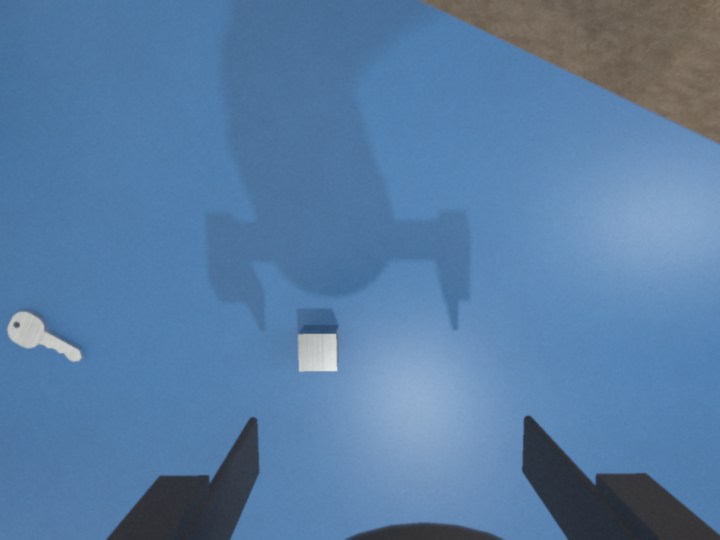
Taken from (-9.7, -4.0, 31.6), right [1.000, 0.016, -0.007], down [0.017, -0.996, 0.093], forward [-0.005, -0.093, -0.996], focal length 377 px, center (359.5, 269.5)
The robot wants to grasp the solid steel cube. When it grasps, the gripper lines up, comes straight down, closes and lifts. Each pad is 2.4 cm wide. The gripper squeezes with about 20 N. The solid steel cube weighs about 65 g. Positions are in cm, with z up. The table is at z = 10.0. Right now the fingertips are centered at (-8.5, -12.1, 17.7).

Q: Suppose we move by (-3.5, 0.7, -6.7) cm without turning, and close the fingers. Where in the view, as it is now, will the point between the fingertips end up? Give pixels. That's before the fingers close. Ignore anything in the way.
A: (319, 366)

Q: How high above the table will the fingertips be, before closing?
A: 1.0 cm

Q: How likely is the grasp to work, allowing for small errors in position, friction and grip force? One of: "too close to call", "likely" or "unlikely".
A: likely

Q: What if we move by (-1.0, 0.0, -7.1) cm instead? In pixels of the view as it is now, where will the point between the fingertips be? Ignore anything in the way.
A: (364, 375)

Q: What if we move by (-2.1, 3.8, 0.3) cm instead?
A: (338, 350)

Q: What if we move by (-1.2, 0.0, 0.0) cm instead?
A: (358, 444)

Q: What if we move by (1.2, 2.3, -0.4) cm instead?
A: (421, 382)
